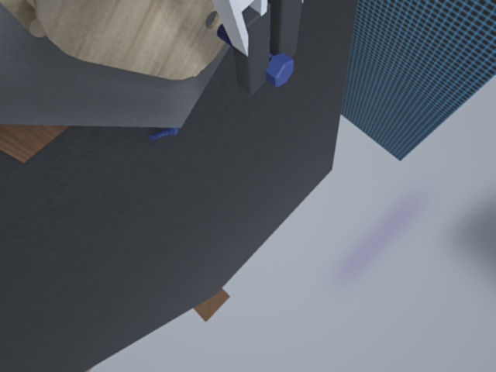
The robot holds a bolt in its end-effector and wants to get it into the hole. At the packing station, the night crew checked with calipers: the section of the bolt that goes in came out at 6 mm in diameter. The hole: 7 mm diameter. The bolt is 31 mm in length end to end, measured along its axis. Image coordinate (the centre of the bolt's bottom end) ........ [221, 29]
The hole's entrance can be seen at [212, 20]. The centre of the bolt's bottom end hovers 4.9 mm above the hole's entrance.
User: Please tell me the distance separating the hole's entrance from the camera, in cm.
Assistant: 14.3 cm

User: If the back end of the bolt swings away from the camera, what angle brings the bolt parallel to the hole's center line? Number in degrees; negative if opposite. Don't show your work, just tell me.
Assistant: +1

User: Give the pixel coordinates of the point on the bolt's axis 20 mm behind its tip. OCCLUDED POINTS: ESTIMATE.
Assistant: [261, 57]

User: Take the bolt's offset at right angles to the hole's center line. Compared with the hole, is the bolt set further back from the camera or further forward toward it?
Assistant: Further back

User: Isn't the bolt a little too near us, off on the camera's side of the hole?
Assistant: No

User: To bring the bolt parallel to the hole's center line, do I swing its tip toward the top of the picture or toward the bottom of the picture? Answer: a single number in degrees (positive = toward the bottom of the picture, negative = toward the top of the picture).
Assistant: -3

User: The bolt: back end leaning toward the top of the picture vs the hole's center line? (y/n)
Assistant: Yes

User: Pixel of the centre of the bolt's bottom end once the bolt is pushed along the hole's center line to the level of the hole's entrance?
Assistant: [212, 22]

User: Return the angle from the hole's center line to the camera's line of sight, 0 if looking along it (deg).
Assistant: 55
